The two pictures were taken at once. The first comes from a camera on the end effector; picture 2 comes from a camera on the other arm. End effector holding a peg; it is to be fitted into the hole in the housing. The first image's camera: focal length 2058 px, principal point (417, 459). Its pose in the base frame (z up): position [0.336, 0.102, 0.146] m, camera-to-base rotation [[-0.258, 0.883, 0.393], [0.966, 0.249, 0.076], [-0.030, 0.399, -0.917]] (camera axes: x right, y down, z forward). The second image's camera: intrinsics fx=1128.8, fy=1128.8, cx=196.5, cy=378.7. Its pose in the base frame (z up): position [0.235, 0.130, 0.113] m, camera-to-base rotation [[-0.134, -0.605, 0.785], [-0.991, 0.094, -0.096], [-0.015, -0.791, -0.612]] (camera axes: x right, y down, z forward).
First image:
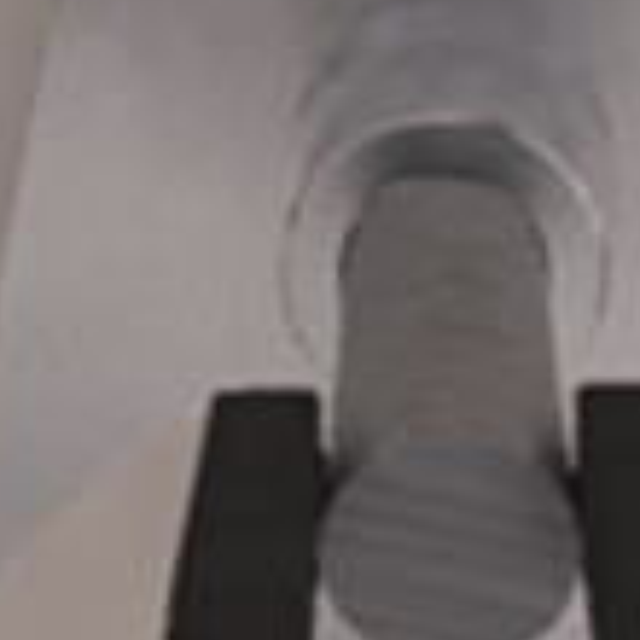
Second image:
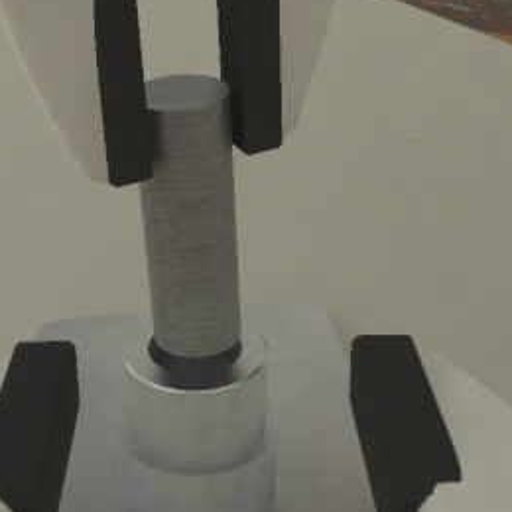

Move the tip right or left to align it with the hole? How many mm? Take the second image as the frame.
left, 0.5 mm
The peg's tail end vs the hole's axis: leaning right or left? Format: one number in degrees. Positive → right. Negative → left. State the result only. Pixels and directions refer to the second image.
-3
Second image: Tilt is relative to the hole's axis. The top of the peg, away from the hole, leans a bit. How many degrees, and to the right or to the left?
3° to the left
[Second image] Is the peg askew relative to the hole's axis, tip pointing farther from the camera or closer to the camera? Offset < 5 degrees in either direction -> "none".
none
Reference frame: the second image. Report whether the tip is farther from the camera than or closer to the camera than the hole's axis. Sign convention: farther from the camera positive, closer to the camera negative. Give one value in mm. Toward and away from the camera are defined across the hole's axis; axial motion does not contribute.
-1.6
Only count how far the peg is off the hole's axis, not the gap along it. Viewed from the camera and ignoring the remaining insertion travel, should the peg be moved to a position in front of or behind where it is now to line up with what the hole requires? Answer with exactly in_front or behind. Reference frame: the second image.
behind
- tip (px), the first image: (444, 272)
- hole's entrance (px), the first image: (443, 277)
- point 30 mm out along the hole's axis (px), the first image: (434, 440)
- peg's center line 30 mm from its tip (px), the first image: (448, 471)
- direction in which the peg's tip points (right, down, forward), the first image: [0.00, -0.46, 0.89]
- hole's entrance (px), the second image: (195, 346)
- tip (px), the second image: (197, 333)
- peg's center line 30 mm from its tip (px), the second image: (184, 157)
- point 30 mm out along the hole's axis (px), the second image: (191, 180)
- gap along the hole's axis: 3.9 mm
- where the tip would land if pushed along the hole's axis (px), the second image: (198, 352)
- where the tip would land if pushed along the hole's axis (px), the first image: (445, 255)
